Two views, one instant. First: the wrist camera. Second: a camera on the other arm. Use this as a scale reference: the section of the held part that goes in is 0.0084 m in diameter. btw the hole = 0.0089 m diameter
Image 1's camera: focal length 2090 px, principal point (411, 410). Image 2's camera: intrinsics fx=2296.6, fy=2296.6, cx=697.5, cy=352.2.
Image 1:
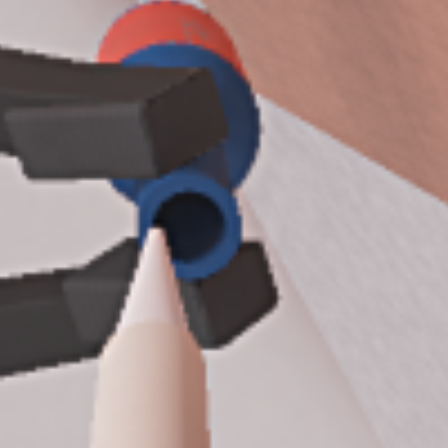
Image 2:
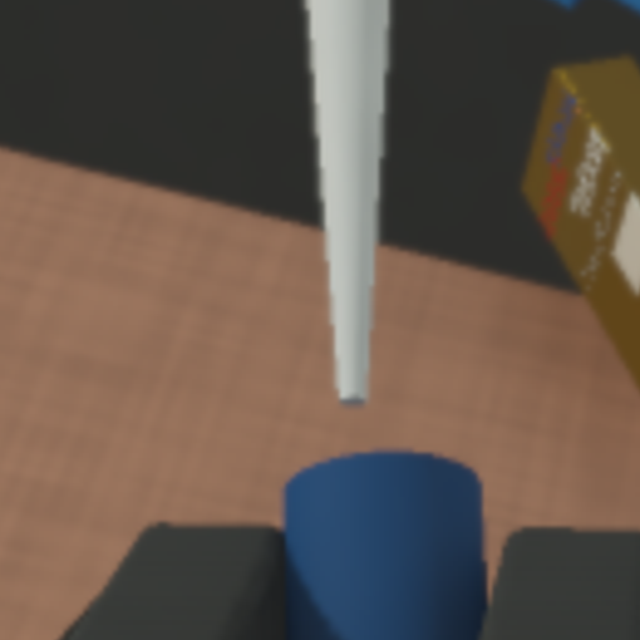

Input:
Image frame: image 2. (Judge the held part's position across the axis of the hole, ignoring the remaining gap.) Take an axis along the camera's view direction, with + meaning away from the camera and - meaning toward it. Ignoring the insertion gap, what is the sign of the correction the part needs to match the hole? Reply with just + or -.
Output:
+

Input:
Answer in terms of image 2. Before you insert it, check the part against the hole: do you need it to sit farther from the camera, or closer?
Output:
Farther

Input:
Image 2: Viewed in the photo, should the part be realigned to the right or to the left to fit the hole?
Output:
Right

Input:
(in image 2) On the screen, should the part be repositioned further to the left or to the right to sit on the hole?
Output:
It should be repositioned further to the right.

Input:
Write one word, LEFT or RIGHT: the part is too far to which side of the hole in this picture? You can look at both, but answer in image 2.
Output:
LEFT

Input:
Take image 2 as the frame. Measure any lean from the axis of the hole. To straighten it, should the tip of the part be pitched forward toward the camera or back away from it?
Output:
The tip should be pitched forward toward the camera.

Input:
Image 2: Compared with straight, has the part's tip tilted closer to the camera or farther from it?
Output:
Farther from the camera.

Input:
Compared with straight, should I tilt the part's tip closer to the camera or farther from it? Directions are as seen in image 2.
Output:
Closer to the camera.
